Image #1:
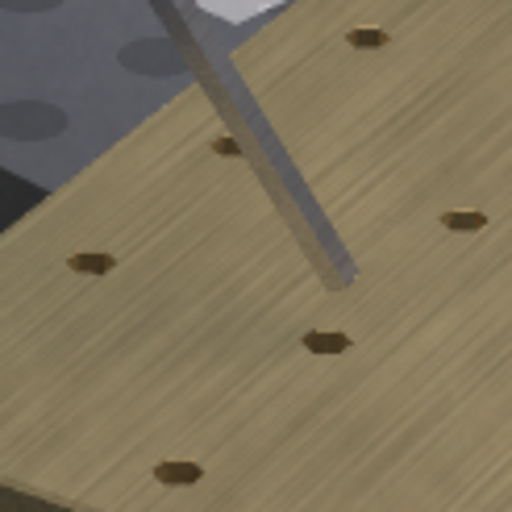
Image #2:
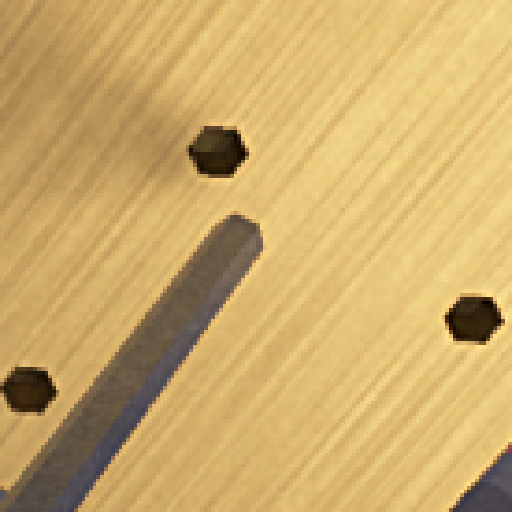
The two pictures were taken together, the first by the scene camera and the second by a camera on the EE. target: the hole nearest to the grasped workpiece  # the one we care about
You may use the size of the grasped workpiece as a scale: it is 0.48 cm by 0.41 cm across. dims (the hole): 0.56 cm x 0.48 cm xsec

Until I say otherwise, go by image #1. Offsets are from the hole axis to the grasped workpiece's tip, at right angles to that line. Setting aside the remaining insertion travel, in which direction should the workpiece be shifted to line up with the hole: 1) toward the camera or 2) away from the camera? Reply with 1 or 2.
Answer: 2
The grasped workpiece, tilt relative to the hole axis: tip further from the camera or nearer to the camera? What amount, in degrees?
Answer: Further, 10°
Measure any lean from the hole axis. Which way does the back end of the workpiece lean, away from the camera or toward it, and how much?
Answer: Toward the camera, 10 degrees.
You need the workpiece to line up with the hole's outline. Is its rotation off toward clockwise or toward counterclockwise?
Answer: It's off toward clockwise.
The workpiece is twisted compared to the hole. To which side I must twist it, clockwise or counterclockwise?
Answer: Counterclockwise
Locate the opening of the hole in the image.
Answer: (326, 340)
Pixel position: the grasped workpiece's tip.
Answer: (342, 278)
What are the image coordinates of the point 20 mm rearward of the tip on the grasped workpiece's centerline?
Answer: (261, 147)
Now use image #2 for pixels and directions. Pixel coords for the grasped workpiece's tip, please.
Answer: (241, 234)
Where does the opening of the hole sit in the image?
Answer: (218, 152)
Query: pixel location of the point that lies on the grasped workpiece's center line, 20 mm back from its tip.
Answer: (151, 354)
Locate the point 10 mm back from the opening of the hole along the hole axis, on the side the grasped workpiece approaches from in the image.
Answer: (231, 197)
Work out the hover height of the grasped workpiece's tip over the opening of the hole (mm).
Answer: 10.0 mm
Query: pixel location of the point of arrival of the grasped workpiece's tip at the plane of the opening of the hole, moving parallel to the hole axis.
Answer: (227, 188)
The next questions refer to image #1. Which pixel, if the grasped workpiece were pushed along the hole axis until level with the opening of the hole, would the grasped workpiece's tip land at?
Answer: (338, 358)
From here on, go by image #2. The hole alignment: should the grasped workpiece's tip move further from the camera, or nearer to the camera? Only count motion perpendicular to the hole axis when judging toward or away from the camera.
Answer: Nearer
